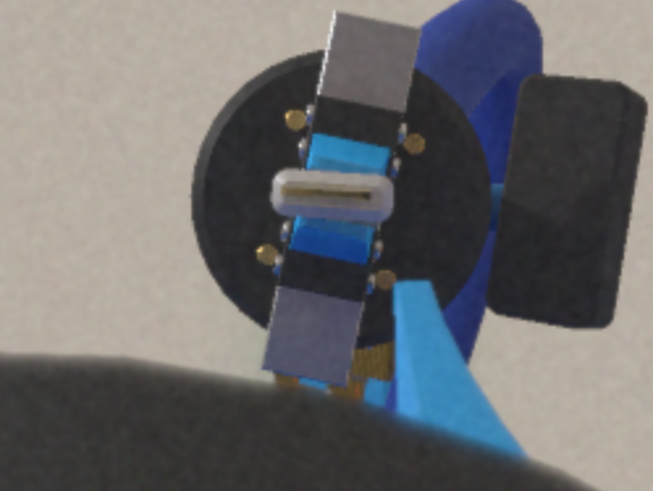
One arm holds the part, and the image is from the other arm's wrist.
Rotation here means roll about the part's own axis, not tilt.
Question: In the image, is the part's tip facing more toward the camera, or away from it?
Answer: Toward

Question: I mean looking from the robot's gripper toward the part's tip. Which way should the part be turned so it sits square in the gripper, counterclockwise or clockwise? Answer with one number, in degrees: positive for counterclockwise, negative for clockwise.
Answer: 8
